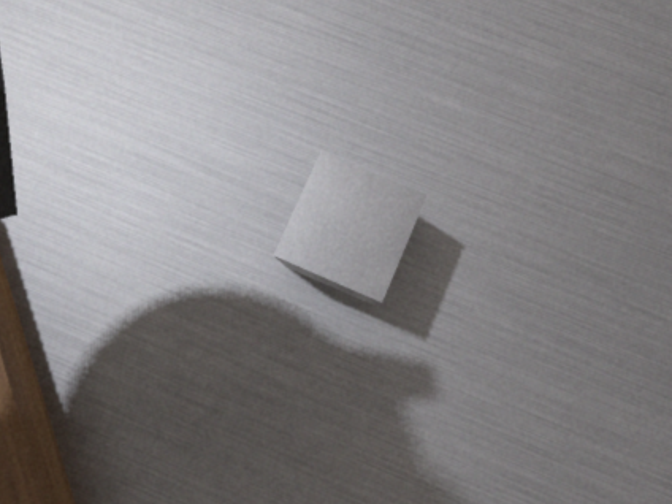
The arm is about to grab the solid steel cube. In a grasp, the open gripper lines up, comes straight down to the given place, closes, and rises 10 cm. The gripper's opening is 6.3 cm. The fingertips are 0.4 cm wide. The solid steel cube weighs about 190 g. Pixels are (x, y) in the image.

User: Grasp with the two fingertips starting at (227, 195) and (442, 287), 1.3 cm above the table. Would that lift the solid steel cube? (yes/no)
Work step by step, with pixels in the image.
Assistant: Way in: clear.
The fingers overlap it by 1.6 cm from their tips.
Width at the pads: 2.8 cm
Once gripped, the pads press on it head-on.
Weight: about 190 g
Center of mass: (351, 233), 0.4 cm horizontally from the middle of where it's gripped
The pads can hold that.
Answer: yes
